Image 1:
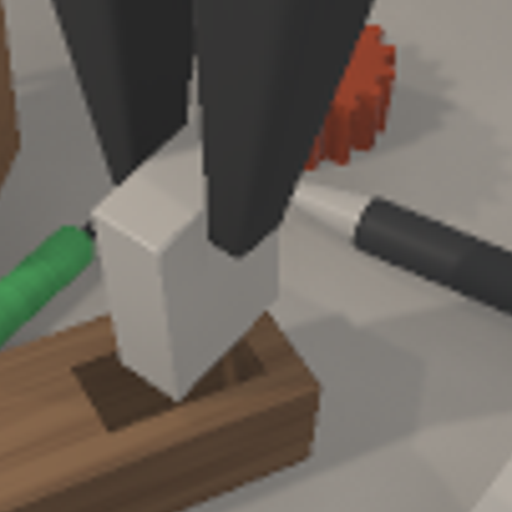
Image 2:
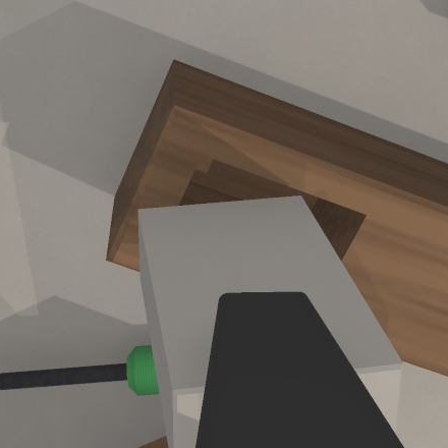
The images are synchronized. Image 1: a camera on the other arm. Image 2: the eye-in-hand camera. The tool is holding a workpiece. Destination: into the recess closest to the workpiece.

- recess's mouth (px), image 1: x=169, y=370
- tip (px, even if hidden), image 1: x=200, y=331
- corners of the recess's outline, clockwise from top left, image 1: x=70, y=367, x=225, y=310, x=268, y=372, x=109, y=434
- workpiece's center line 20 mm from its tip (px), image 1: x=194, y=268
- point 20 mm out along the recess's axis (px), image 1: x=169, y=300
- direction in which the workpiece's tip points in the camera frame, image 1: [0.04, 0.48, 0.88]
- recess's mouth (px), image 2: x=265, y=224
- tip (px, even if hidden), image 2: x=220, y=235
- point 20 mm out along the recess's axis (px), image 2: x=280, y=290
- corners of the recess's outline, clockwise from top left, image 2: x=201, y=154, x=366, y=214, x=325, y=289, x=165, y=233
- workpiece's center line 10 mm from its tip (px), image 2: x=231, y=266
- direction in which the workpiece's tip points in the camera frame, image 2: [-0.15, -0.30, 0.94]
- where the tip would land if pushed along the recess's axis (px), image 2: x=218, y=224
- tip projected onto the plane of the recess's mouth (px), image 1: x=200, y=344
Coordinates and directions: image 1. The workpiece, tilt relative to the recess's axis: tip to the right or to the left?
right
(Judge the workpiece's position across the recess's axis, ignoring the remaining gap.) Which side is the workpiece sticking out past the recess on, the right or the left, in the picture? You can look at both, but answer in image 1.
right
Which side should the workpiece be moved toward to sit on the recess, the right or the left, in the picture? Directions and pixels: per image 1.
left
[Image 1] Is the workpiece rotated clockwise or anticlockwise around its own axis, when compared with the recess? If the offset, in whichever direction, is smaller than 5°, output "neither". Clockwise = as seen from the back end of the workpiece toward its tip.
anticlockwise
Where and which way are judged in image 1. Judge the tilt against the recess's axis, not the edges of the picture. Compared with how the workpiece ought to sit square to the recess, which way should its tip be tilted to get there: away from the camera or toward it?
Toward it
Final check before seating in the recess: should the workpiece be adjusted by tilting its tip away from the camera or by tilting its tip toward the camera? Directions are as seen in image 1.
It should be adjusted by tilting its tip 7° toward the camera.
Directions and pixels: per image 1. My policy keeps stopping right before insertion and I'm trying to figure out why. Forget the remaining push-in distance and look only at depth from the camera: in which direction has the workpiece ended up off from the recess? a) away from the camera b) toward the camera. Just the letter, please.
a
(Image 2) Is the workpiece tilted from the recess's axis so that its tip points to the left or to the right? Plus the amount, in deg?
8° left
